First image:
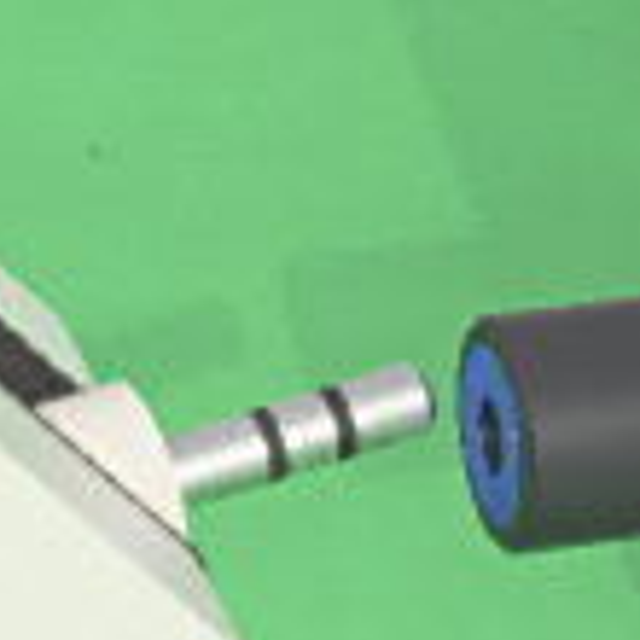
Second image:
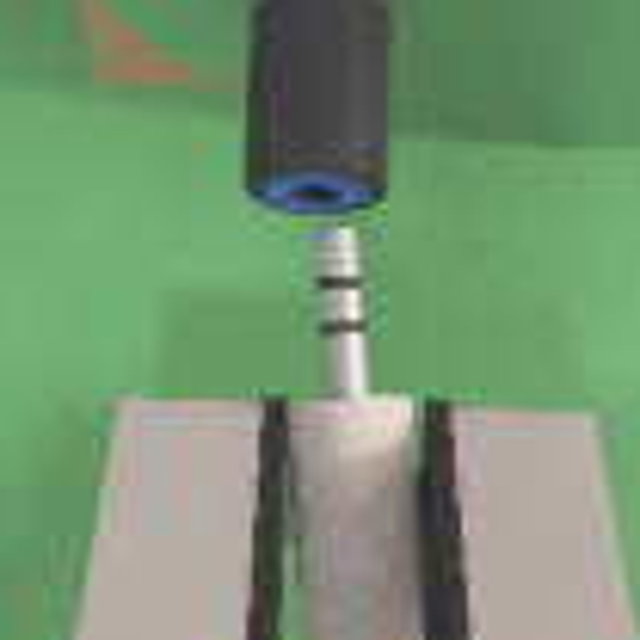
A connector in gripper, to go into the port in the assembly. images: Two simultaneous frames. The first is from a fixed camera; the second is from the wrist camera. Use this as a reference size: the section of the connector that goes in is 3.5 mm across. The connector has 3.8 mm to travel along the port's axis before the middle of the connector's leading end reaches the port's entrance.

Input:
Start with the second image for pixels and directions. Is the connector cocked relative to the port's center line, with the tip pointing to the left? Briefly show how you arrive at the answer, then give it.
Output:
Tip at (333, 225)
30 mm back along its center line: (363, 614)
If it were straight, that would be at (322, 610)
The difference has a component of 42.1 px to the right
At about 13.35 px/mm, that's 42.1 / 13.35 = 3.2 mm
Its tail end leans asin(3.2 / 30) = 6° that way, so its tip points to the left
Answer: yes
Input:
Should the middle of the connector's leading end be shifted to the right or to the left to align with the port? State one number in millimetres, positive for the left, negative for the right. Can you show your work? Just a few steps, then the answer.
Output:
Tip at (333, 225), port at (315, 193)
Gap along the axis ≈ 3.8 mm
Pushed straight in, it lands at (335, 179)
Its miss has a component of 19.3 px to the right
Scale that way ≈ 12.7 px/mm
Offset = 19.3 / 12.7 = 1.5 mm
Answer: 1.5
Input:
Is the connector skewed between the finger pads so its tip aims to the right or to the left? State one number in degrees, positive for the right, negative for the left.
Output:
-6
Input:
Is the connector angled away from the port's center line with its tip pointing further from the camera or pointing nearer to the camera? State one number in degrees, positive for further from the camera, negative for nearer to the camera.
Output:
-8
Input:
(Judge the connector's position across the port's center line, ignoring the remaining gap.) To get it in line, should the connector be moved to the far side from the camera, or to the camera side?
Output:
To the far side from the camera, 3.4 mm.
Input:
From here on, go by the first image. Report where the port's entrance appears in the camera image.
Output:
(490, 436)
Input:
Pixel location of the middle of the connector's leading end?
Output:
(425, 394)
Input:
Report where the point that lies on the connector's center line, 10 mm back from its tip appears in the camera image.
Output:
(229, 457)
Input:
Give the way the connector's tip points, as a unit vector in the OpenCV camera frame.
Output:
[0.90, -0.27, 0.35]
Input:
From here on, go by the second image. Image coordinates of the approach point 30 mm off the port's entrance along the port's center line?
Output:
(303, 567)
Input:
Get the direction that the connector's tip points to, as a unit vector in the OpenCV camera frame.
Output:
[-0.07, -0.99, 0.13]
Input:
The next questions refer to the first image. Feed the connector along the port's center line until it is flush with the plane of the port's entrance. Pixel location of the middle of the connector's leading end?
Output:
(501, 385)
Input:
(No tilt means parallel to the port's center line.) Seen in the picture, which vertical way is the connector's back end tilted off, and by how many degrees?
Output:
Down, 10°
